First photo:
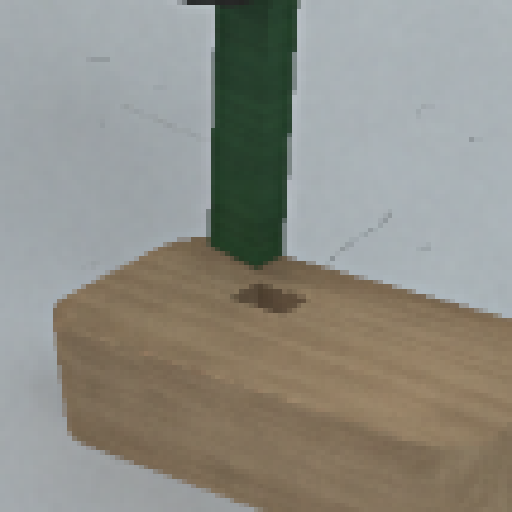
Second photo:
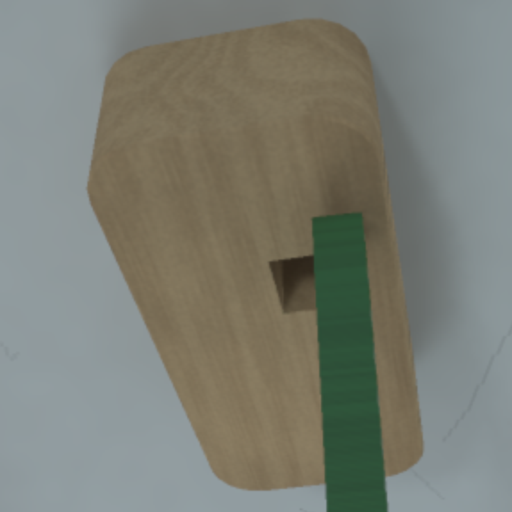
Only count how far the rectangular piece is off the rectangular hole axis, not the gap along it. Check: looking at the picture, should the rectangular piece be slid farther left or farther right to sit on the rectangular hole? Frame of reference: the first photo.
Farther right
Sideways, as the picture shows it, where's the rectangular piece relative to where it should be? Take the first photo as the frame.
Too far left
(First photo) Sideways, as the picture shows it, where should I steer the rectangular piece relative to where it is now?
Further right
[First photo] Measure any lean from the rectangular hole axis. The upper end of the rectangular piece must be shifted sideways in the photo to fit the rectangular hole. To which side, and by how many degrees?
Left, 6°
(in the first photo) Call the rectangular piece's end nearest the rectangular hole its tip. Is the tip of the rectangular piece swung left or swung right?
It's swung left.
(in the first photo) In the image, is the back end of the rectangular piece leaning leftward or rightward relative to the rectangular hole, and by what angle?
Rightward, 6°
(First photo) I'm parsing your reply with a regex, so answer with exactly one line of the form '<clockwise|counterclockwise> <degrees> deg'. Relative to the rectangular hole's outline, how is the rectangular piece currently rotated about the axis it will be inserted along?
clockwise 3 deg
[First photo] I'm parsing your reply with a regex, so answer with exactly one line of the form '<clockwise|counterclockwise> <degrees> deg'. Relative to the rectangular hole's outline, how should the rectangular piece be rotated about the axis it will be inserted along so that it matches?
counterclockwise 3 deg
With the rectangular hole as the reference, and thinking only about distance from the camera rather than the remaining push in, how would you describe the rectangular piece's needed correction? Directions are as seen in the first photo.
Closer to the camera
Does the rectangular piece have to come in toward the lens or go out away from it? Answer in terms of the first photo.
in
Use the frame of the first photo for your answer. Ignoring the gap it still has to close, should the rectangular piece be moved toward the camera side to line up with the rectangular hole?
Yes
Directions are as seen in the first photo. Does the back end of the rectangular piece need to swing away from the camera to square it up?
Yes
